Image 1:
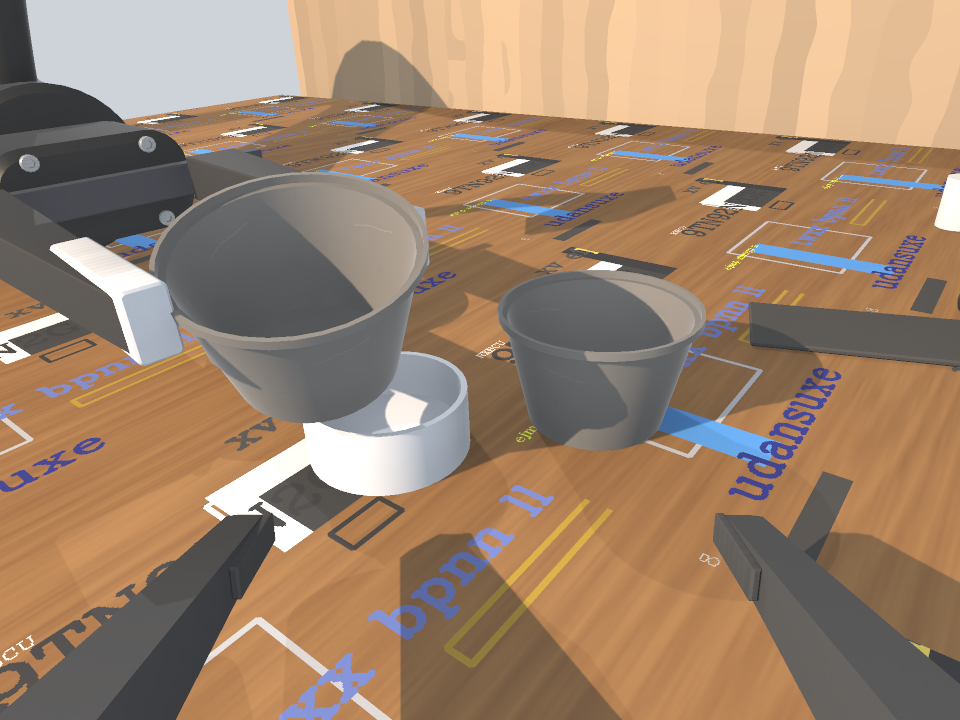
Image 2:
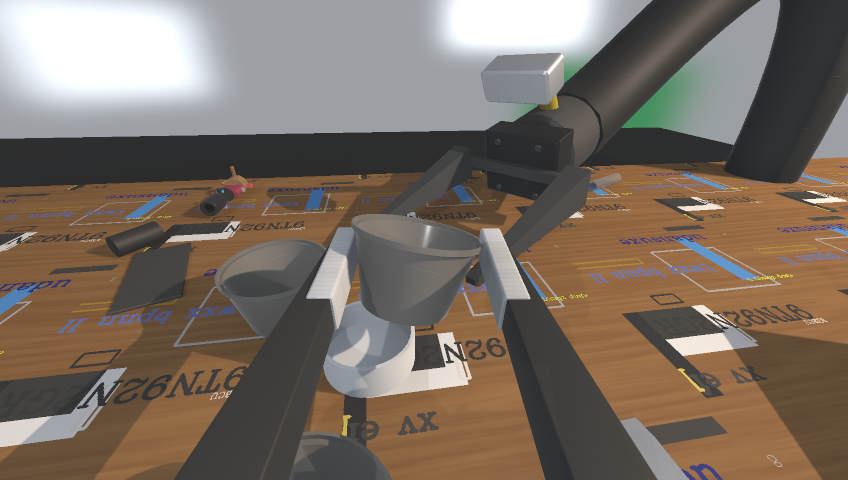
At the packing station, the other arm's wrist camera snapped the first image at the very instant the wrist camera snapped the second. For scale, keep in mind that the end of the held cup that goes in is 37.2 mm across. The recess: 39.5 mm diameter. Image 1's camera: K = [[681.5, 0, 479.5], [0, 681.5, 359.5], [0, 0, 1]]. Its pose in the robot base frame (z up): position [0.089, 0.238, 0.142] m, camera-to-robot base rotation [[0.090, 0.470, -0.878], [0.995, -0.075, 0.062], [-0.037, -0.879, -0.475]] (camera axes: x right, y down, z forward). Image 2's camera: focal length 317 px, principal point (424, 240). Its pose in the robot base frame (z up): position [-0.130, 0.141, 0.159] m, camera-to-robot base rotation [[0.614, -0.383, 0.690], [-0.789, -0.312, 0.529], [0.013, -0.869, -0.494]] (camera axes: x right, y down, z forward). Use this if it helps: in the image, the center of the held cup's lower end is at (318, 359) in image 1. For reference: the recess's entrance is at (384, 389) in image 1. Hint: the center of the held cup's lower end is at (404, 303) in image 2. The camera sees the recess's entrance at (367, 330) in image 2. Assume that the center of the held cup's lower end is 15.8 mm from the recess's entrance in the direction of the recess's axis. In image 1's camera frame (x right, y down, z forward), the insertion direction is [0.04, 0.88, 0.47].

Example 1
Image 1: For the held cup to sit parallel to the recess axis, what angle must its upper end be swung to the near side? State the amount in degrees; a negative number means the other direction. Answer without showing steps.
-19
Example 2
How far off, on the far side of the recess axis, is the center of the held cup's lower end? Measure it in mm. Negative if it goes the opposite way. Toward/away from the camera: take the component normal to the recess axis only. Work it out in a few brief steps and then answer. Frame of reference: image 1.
Image 1: bottom at (318, 359), recess at (384, 389)
Image 2: bottom at (404, 303), recess at (367, 330)
Let g be the gap along the axis, d the offset away from image 1's camera, and s the offset to the right in image 1
s ≈ -14.5 mm
In image 1 it looks 8.8 mm out along the axis: 0.86 g + 0.5 d + 0.02 s = 8.8
In image 2 it looks 8.8 mm out along the axis: 0.71 g - 0.52 d + 0.48 s = 8.8
Solving: g = 15.7 mm, d = -8.9 mm
Answer: -8.9
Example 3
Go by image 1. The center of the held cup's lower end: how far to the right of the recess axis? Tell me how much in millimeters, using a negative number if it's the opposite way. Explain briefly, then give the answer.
Bottom at (318, 359), recess at (384, 389)
Gap along the axis ≈ 15.8 mm
Pushed straight in, it lands at (328, 416)
Its miss has a component of 59.3 px left
Scale that way ≈ 4.09 px/mm
Offset = 59.3 / 4.09 = 14.5 mm
Answer: -14.5
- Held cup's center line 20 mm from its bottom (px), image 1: (303, 294)
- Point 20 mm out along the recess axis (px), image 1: (375, 319)
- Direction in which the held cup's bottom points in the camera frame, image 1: [-0.02, 0.68, 0.73]
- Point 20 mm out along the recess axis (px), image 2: (363, 295)
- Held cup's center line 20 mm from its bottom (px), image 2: (413, 259)
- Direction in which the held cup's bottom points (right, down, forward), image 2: [-0.19, 0.95, 0.23]
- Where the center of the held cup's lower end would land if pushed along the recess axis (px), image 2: (405, 330)
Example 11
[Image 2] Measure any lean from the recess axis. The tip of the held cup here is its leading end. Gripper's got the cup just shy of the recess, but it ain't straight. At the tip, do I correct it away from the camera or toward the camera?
Away
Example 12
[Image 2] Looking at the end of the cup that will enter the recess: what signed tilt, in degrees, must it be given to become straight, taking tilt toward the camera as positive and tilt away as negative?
-14°
